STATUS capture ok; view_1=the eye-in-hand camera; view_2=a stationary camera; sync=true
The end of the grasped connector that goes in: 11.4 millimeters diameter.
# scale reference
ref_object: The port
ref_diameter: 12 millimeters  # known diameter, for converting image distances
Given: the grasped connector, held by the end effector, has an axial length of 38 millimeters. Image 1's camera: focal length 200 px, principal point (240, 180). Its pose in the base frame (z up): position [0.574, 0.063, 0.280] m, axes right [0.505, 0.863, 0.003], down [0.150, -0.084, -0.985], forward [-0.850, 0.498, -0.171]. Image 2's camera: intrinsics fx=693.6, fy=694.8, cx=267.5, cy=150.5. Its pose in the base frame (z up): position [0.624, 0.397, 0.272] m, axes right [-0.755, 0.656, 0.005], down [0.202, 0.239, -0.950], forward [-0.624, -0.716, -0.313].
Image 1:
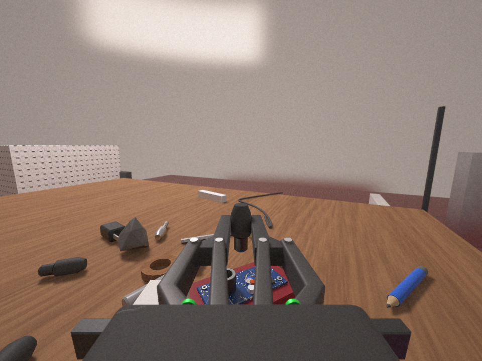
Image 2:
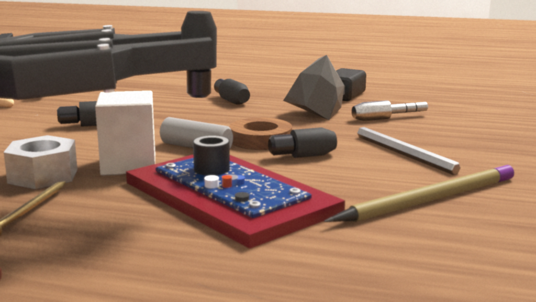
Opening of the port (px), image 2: (211, 140)
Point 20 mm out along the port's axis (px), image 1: (225, 252)
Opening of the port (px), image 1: (225, 273)

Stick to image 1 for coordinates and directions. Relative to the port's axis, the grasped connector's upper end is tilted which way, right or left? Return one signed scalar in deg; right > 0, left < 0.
0
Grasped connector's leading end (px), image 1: (240, 250)
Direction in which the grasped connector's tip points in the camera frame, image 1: [0.00, 0.99, 0.14]
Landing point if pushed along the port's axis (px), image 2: (200, 149)
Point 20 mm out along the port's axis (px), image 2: (210, 101)

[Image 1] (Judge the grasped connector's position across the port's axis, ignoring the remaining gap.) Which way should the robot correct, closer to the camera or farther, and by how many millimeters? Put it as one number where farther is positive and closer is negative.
+7.2 mm
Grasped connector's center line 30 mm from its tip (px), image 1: (241, 214)
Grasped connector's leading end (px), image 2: (198, 96)

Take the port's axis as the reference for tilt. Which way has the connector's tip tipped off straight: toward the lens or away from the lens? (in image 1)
Toward the lens, by 2°.

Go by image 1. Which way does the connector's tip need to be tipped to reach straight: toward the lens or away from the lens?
Away from the lens, by 2°.
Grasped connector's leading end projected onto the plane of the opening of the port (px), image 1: (240, 278)
